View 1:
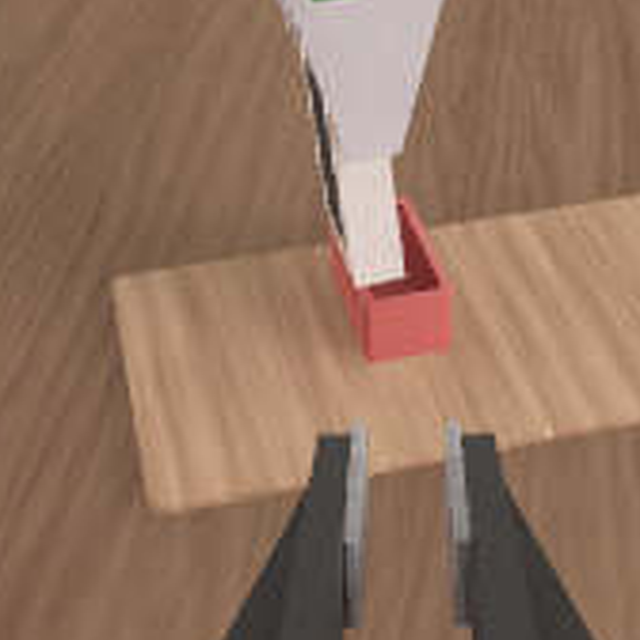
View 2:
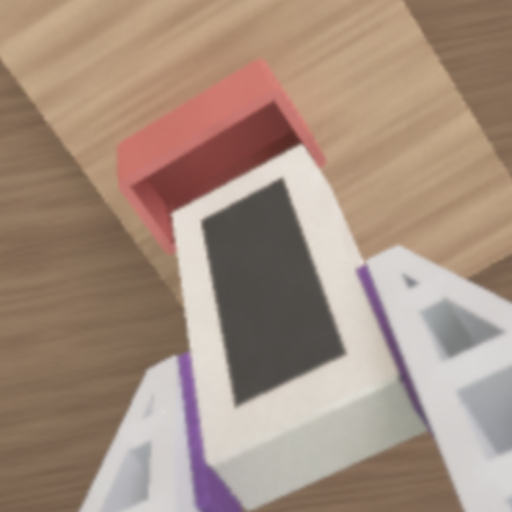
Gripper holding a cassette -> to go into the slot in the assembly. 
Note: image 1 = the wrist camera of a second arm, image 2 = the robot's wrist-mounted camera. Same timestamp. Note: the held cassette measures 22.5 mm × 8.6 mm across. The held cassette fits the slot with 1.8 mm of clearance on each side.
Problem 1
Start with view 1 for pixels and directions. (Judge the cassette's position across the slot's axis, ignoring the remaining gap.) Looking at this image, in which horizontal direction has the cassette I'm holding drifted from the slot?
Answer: To the left.
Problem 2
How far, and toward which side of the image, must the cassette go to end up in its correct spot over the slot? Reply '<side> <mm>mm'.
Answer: right 4mm
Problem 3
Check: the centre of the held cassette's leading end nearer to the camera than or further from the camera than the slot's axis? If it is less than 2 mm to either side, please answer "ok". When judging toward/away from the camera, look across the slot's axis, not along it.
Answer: nearer
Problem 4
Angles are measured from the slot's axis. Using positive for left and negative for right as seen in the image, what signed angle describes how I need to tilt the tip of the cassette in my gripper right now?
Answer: 5.9°
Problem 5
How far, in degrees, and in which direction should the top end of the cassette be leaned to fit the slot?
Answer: 5.9° to the right
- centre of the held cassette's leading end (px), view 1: (365, 248)
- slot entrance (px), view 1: (388, 249)
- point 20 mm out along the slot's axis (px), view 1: (387, 153)
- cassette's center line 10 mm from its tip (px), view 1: (358, 200)
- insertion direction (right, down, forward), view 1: [-0.01, 0.77, 0.63]
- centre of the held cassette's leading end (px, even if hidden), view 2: (249, 198)
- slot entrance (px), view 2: (221, 173)
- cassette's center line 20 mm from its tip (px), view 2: (276, 292)
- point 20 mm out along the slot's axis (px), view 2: (243, 247)
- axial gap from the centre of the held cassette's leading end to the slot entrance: 2 mm
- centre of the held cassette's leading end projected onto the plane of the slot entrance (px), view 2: (247, 190)
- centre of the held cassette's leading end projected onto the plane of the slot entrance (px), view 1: (365, 259)
